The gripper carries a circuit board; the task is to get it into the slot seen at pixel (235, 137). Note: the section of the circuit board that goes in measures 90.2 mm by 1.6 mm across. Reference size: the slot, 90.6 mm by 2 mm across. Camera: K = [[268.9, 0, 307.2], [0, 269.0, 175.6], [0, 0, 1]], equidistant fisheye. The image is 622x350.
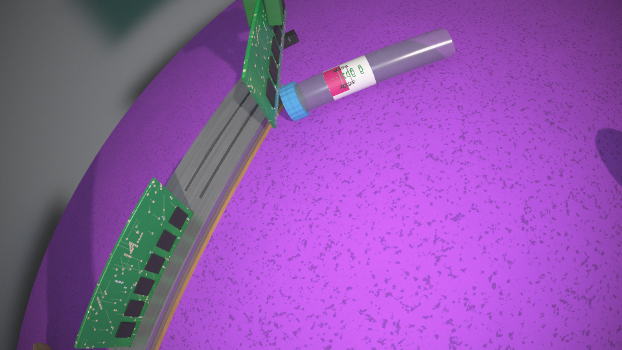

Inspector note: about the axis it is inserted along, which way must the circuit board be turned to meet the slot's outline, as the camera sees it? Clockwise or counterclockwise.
clockwise
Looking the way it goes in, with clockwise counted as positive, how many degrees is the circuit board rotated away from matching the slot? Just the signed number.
-19.3
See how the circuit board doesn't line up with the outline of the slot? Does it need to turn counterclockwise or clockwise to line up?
clockwise
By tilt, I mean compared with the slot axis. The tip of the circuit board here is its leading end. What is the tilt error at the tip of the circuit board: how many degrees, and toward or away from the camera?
11.4° away from the camera
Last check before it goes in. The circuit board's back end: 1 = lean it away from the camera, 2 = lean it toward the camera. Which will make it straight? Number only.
1
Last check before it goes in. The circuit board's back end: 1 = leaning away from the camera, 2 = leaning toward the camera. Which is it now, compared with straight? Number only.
2
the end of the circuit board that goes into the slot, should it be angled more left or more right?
left
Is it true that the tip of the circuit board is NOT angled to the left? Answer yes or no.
yes
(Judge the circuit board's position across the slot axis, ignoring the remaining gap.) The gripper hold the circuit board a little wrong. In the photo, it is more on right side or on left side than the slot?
Right side
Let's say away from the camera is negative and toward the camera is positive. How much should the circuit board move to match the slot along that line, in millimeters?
+21 mm
